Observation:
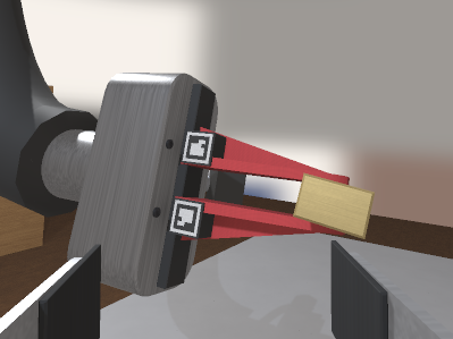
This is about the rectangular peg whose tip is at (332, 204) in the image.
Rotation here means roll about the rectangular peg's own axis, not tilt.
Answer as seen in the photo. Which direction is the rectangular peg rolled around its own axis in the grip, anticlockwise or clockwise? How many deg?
clockwise, 8°
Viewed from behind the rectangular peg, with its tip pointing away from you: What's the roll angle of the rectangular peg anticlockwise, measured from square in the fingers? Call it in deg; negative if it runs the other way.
+8
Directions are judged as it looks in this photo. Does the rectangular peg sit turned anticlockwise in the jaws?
no
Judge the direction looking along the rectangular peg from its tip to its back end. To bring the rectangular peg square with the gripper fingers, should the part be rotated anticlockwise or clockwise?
anticlockwise
